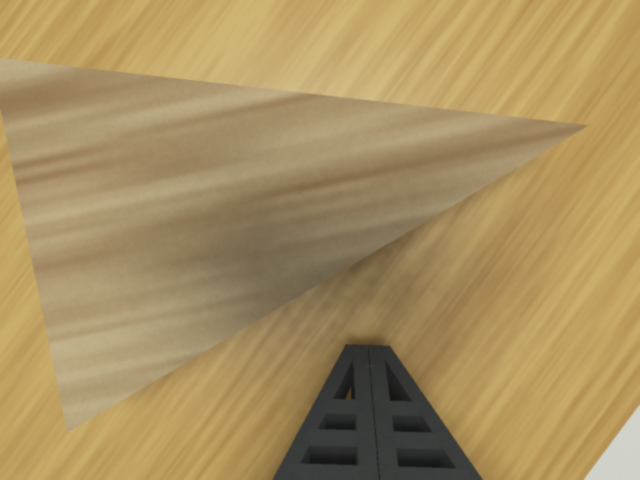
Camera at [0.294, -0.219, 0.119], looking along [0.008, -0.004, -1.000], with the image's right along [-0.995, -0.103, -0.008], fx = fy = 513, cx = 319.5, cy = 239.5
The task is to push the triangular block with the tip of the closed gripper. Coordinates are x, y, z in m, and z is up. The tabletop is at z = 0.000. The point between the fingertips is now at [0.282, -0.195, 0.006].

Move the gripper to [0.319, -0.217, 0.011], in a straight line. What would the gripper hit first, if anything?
The triangular block

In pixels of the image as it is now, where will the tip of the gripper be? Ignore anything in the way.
[206, 239]

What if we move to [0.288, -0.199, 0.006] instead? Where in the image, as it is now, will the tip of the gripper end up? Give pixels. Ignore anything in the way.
[340, 336]

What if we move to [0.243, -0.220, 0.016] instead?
[578, 267]

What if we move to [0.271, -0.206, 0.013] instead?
[428, 320]

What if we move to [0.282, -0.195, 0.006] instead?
[366, 357]
